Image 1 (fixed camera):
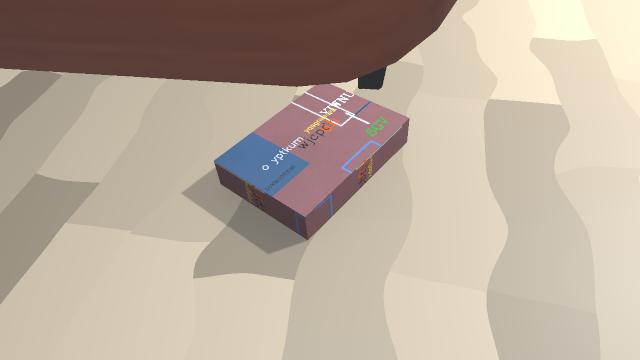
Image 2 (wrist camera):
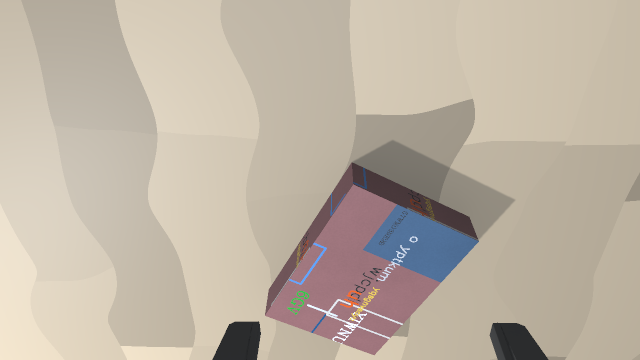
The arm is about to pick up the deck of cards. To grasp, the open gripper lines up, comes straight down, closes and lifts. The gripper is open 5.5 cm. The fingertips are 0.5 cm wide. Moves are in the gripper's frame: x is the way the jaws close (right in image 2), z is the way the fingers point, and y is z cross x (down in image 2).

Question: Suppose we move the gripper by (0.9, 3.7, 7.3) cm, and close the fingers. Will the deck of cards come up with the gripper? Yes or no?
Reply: No

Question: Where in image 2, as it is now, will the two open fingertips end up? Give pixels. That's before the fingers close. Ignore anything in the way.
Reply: (312, 245) and (448, 245)

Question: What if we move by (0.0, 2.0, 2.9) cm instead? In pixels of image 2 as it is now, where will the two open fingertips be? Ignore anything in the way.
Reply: (277, 297) and (453, 297)
